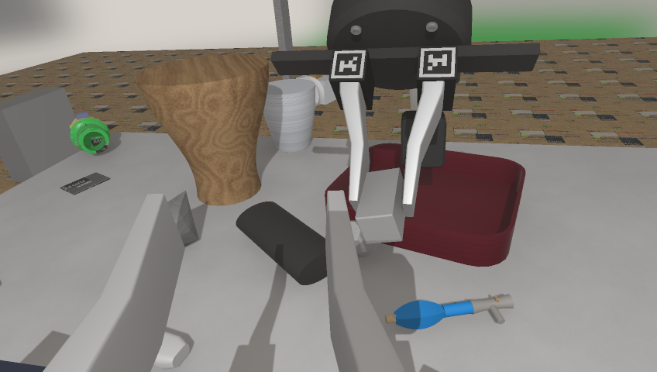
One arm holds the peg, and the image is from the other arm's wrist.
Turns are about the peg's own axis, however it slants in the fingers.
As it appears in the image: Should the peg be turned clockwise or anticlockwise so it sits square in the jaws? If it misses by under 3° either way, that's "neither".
Clockwise

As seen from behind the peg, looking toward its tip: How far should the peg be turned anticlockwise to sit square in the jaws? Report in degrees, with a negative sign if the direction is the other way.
14

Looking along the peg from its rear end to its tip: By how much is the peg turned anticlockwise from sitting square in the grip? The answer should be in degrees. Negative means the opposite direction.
-14

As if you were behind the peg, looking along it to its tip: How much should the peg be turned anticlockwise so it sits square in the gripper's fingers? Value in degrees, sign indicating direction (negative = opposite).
14
